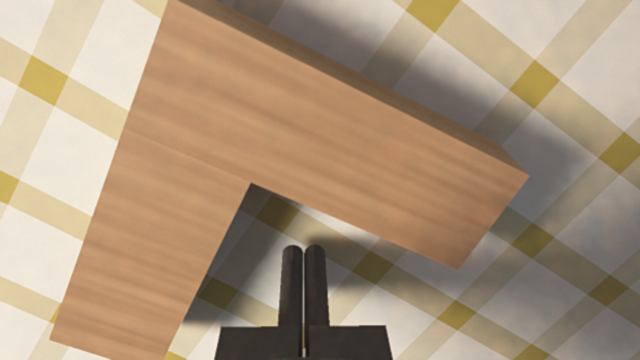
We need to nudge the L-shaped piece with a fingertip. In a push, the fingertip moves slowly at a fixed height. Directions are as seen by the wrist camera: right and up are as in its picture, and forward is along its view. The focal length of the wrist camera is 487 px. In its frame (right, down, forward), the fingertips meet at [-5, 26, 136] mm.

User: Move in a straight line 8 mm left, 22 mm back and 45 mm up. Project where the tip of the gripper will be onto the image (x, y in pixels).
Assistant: [267, 98]

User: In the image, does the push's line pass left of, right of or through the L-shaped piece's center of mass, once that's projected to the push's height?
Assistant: Right of it

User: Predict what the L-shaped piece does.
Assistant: It slides, and turns counterclockwise by about 25° (seen from above).
